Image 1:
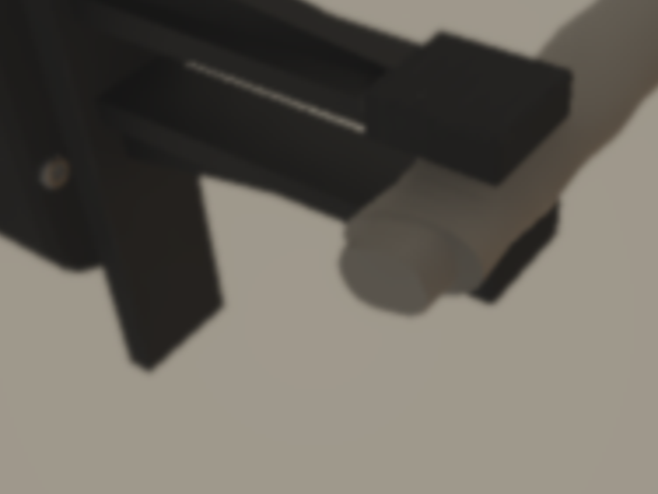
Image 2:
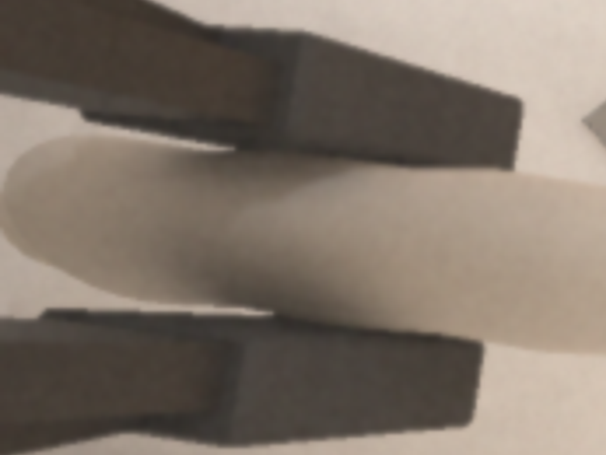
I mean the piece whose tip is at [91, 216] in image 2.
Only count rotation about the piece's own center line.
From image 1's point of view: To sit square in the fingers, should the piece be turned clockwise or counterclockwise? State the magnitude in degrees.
Clockwise, 15°
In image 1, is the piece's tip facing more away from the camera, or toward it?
Toward
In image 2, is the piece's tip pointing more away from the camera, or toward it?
Away
